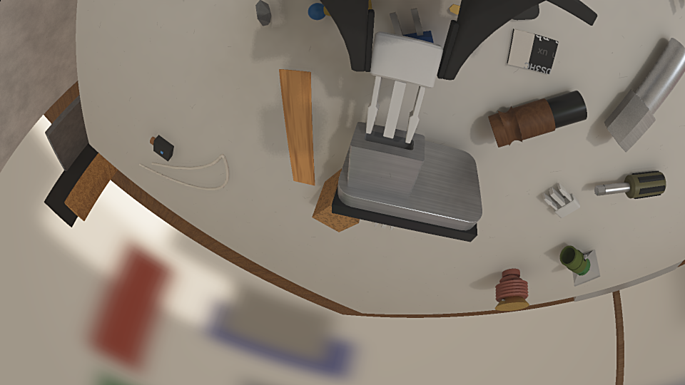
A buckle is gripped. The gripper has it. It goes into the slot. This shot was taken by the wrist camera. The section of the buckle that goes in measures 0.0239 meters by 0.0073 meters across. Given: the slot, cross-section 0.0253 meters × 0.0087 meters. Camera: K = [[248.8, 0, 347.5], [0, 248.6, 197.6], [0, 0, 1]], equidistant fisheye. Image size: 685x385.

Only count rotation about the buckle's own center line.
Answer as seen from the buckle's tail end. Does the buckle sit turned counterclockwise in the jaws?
no
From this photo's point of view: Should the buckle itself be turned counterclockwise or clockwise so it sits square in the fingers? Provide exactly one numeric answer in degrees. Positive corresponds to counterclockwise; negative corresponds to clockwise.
11.4
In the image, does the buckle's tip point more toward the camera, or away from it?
away
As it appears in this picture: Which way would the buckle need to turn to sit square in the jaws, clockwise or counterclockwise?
counterclockwise
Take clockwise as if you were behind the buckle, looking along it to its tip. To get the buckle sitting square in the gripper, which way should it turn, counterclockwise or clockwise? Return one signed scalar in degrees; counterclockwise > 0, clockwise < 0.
11.4
